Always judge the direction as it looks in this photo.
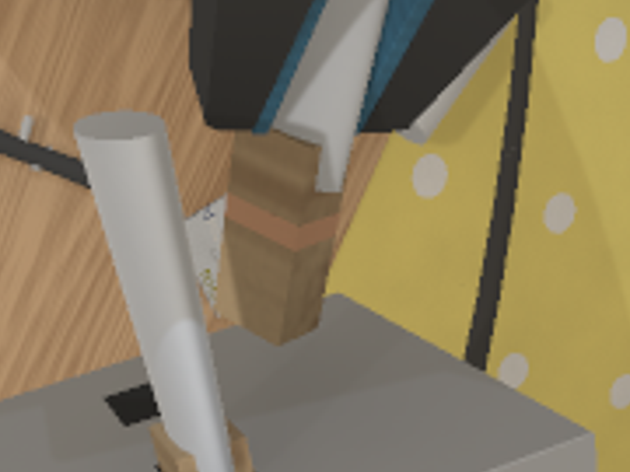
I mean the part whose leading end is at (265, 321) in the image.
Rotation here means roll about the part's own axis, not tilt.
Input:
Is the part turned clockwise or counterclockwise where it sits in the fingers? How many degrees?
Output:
Counterclockwise, 28°
